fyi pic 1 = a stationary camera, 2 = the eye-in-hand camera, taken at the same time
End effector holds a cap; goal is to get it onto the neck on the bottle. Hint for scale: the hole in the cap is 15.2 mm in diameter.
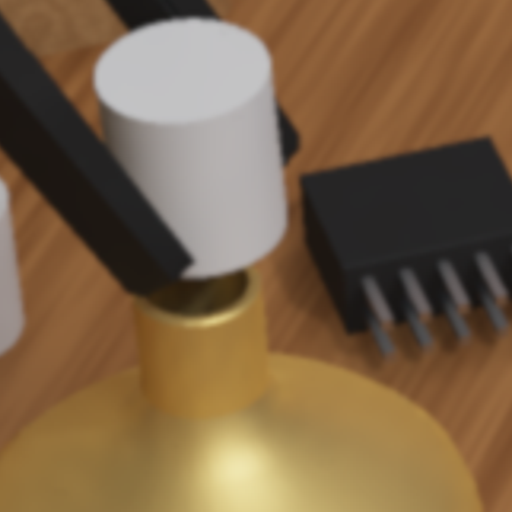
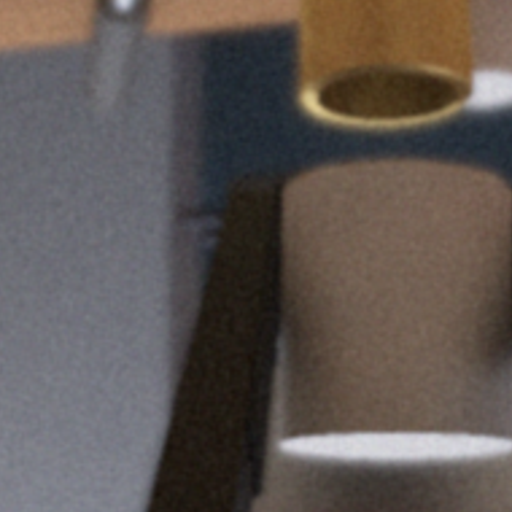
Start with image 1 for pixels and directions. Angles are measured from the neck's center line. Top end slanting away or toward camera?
toward
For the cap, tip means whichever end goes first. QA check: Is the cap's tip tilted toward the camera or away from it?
The tip is tilted 2° away from the camera.
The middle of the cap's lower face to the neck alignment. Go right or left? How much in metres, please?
left, 0.001 m
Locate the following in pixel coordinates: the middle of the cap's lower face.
(201, 225)
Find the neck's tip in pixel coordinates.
(195, 284)
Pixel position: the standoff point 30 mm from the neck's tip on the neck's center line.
(171, 48)
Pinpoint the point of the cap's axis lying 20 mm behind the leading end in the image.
(182, 71)
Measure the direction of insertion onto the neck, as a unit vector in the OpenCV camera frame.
[0.02, 0.80, 0.60]
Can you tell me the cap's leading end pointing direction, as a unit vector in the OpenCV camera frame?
[0.03, 0.78, 0.63]
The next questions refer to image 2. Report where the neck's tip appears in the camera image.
(387, 98)
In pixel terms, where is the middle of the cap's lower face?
(397, 193)
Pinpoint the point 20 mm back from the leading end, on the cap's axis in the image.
(397, 446)
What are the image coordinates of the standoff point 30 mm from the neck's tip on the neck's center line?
(401, 476)
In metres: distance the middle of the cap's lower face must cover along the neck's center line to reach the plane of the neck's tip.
0.008 m
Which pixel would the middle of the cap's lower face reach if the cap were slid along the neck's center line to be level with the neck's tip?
(394, 102)
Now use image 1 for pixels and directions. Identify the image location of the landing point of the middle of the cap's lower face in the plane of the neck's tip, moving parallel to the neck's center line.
(207, 284)
